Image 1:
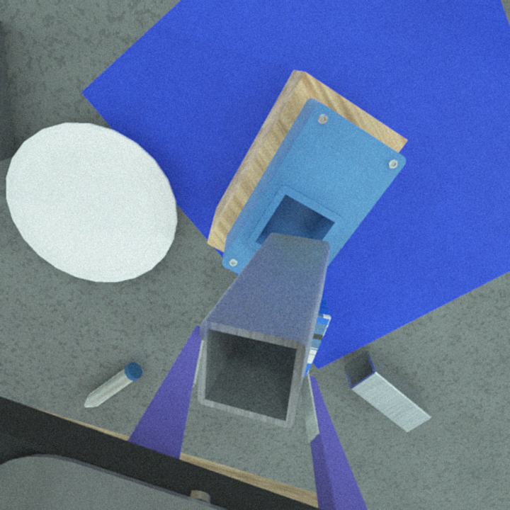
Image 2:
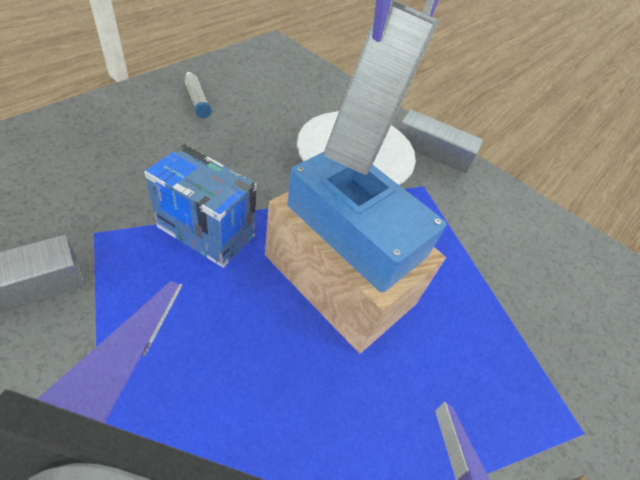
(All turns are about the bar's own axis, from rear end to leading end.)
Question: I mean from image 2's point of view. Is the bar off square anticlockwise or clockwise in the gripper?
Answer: Anticlockwise

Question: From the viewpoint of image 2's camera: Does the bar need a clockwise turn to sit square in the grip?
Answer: Yes
